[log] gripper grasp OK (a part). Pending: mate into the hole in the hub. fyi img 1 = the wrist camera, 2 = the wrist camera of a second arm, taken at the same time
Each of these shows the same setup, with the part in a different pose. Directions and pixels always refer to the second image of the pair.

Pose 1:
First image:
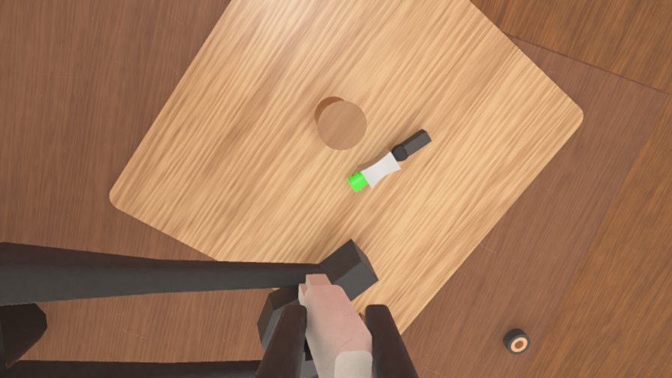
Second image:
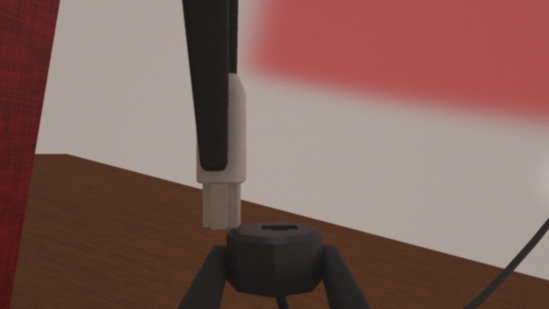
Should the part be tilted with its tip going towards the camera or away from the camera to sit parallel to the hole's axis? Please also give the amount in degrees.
towards, 3 deg
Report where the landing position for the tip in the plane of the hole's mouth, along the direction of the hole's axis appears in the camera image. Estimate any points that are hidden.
(222, 227)

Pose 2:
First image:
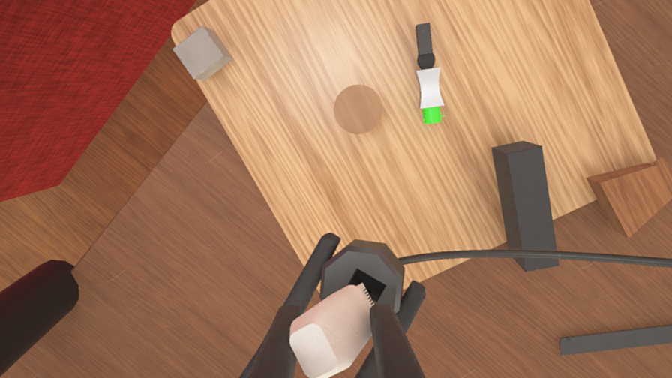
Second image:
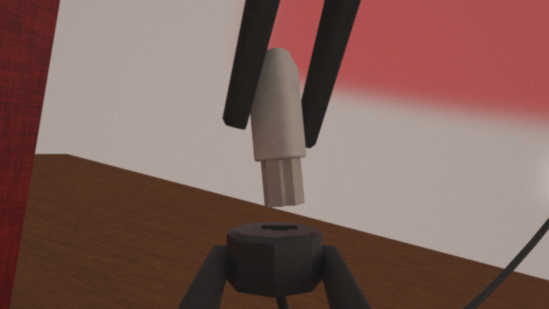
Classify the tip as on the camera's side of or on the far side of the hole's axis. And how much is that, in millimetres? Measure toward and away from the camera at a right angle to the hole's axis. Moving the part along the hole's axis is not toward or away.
camera's side, 3.5 mm
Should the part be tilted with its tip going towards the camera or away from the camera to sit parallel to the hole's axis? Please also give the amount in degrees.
away, 1 deg
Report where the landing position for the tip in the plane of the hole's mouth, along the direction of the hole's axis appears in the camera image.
(284, 229)

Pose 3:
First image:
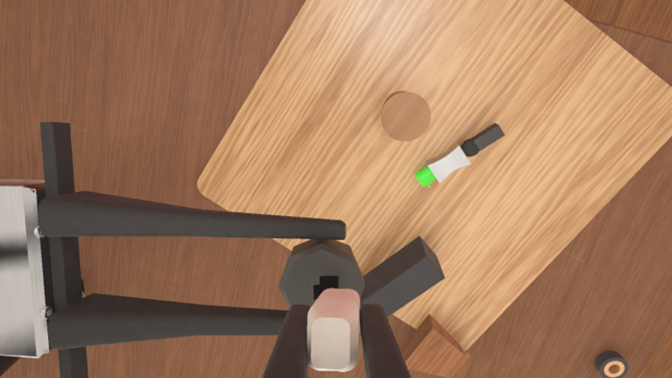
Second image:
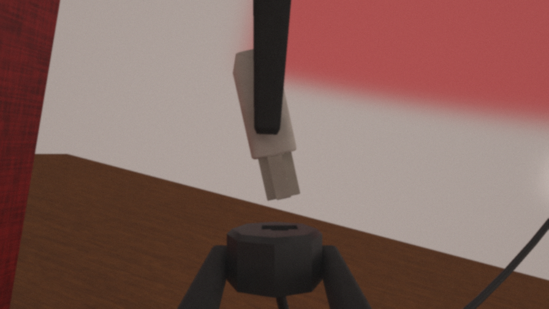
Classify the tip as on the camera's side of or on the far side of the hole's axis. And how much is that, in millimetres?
far side, 4.3 mm
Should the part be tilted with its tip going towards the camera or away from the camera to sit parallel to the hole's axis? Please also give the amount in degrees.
towards, 6 deg
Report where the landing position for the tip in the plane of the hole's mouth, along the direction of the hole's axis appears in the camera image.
(283, 225)
